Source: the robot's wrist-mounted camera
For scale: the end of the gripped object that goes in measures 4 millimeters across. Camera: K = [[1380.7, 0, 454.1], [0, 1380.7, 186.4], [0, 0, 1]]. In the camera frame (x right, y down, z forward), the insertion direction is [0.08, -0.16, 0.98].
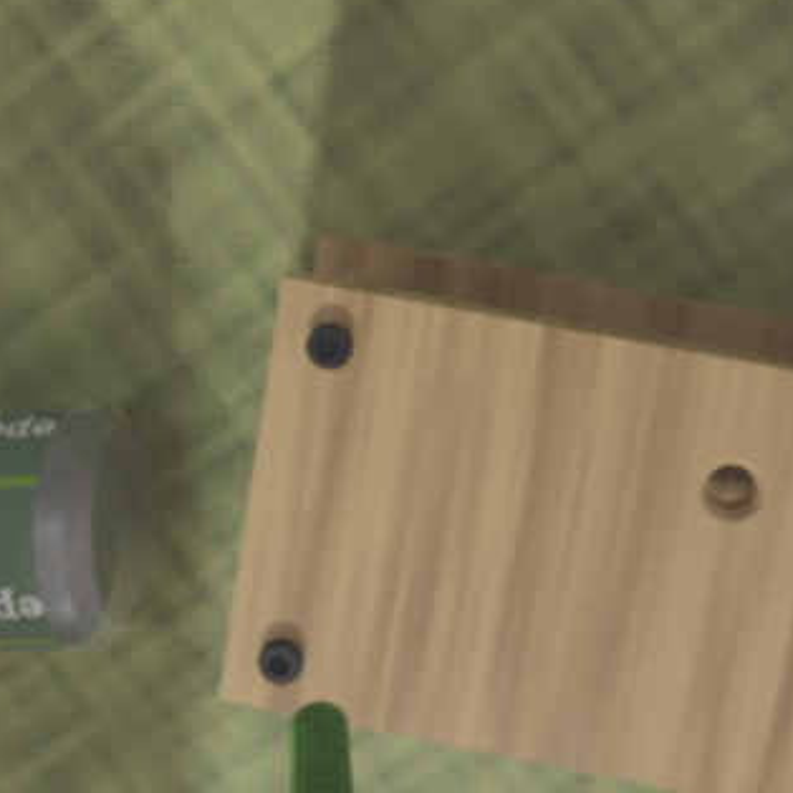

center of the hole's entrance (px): (732, 490)
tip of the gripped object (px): (318, 725)
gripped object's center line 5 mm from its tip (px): (320, 767)
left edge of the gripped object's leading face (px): (290, 727)
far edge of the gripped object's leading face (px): (319, 752)
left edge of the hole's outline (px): (706, 489)
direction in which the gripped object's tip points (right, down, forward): [-0.12, -0.15, 0.98]
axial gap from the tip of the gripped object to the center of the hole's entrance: 38.3 mm
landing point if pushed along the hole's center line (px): (389, 508)
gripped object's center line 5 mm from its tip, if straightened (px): (305, 768)
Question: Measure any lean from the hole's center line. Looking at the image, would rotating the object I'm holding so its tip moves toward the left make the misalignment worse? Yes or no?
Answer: Yes
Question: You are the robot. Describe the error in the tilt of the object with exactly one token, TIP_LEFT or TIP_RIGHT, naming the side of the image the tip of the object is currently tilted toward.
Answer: TIP_LEFT
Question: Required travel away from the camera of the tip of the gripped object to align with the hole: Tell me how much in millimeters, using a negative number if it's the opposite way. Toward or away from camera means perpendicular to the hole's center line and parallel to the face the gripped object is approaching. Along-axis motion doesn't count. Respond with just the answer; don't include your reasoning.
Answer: -2.7
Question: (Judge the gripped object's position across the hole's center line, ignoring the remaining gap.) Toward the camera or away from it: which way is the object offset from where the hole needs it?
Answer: Away
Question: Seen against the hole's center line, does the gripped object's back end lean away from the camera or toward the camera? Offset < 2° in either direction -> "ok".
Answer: ok
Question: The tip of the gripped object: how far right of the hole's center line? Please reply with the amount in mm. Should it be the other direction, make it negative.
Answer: -32.1
